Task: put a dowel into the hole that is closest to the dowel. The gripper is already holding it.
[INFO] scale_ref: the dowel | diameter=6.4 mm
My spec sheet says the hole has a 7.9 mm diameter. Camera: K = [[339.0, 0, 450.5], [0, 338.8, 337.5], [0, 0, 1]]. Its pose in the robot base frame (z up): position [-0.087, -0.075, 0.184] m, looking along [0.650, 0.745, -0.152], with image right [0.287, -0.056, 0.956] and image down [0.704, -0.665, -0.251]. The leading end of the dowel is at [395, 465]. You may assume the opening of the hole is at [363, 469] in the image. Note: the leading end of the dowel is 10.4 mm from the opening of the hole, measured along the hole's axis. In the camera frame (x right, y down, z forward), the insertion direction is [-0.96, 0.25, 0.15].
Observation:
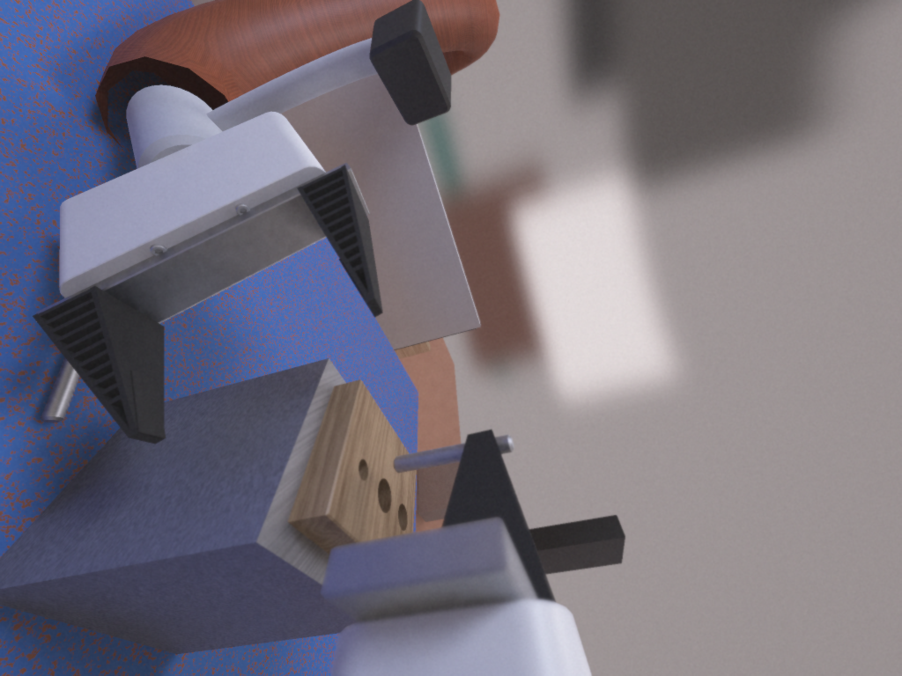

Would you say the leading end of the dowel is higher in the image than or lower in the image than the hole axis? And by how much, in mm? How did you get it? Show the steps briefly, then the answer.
Tip at [395, 465], hole at [363, 469]
Gap along the axis ≈ 10.4 mm
Pushed straight in, it lands at [371, 470]
Its miss has a component of 1.9 px down in the image
Scale that way ≈ 2.69 px/mm
Offset = 1.9 / 2.69 = 0.7 mm
Answer: Lower, 0.7 mm
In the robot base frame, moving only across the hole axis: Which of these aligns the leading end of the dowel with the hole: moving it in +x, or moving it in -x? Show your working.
Move down in the image ≈ -0.7 mm, along [0.51, -0.86, 0.00]
Move away from the camera ≈ -6.7 mm, along [0.86, 0.51, 0.00]
x: -0.7 × 0.51 + -6.7 × 0.86 = -6.1 mm
Answer: -x
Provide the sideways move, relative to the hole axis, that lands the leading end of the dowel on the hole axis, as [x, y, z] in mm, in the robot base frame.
[-6.1, -2.8, 0.0]
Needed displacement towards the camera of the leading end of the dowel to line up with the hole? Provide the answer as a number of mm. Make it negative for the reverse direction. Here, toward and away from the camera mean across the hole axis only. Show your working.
Tip at [395, 465], hole at [363, 469]
Gap along the axis ≈ 10.4 mm
Pushed straight in, it lands at [371, 470]
Its miss has a component of 7.8 px away from the camera
Scale that way ≈ 1.17 px/mm
Offset = 7.8 / 1.17 = 6.7 mm
Answer: 6.7
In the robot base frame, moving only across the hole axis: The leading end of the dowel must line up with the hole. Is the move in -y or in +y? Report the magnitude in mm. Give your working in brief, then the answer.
Move down in the image ≈ -0.7 mm, along [0.51, -0.86, 0.00]
Move away from the camera ≈ -6.7 mm, along [0.86, 0.51, 0.00]
y: -0.7 × -0.86 + -6.7 × 0.51 = -2.8 mm
Answer: -y, 2.8 mm
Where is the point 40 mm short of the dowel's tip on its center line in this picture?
[493, 446]
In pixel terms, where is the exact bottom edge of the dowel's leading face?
[396, 470]
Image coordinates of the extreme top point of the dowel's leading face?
[394, 459]
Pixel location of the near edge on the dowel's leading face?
[393, 465]
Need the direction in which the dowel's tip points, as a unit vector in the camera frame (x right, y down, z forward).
[-0.94, 0.25, 0.22]
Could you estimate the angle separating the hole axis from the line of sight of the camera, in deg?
63 deg
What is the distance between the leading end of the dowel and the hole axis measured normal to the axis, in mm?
6.7 mm
